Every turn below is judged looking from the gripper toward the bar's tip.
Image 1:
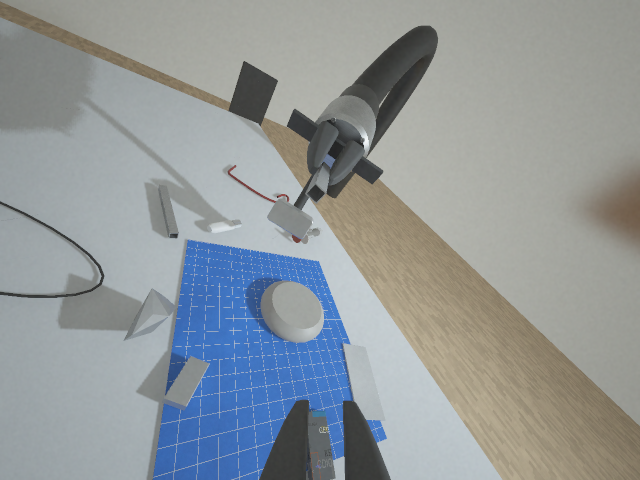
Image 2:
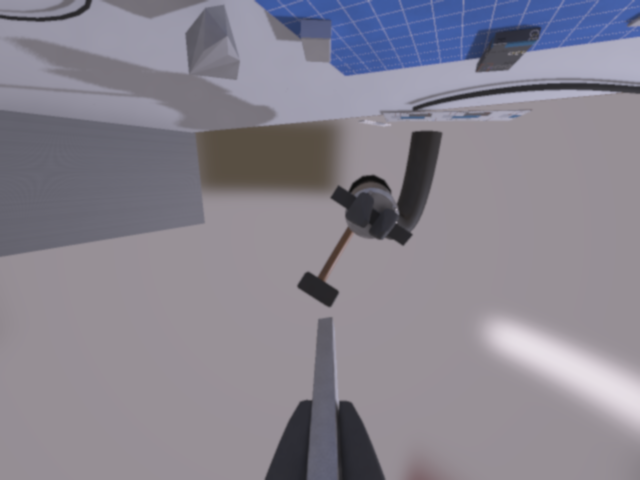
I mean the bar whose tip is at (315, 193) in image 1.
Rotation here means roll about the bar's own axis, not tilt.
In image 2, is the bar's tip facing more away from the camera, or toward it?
Away
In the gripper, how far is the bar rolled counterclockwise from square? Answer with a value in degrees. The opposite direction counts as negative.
11
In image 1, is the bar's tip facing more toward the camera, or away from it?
Toward
